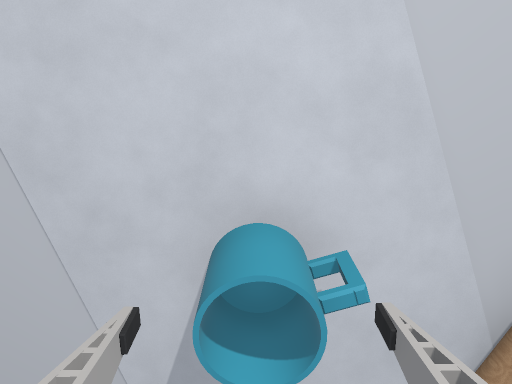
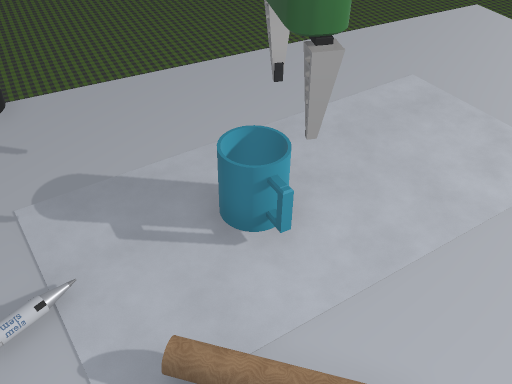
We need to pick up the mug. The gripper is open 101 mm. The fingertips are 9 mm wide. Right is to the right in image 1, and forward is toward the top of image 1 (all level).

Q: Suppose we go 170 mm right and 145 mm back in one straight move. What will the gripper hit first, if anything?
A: Nothing
